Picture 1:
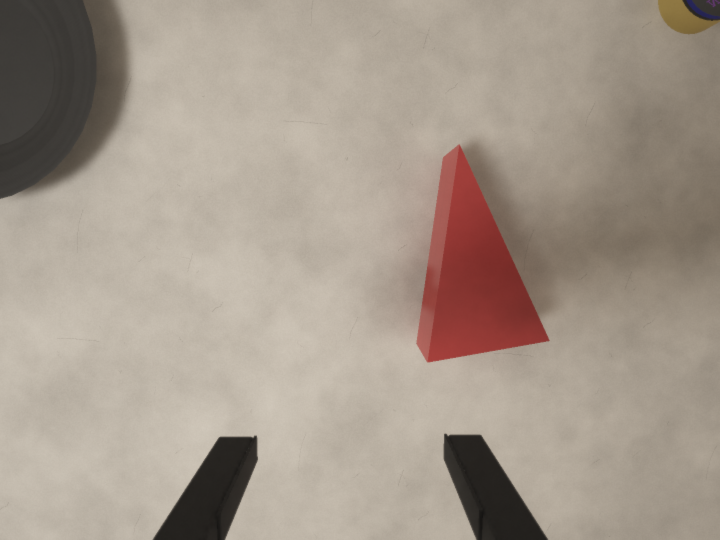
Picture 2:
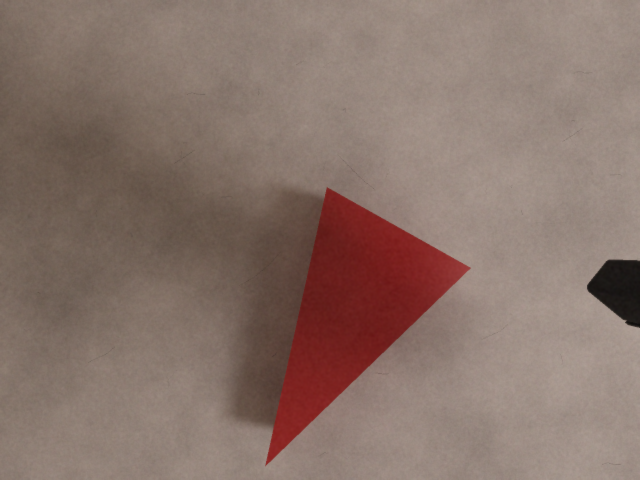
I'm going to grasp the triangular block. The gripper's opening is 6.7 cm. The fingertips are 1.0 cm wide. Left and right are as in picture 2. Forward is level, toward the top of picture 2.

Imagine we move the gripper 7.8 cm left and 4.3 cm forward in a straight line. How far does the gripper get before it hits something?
All the way
